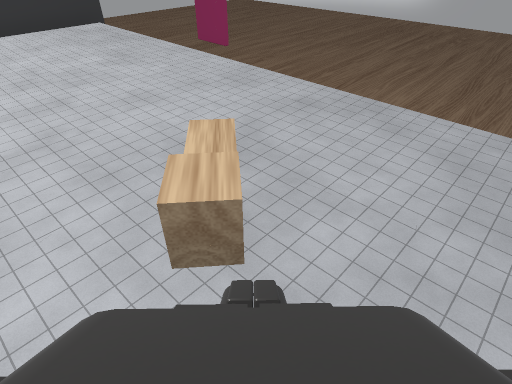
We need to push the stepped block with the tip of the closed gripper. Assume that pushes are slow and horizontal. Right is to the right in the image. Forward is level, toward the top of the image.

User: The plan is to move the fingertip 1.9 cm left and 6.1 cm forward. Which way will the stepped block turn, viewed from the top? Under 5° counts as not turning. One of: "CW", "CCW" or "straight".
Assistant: straight
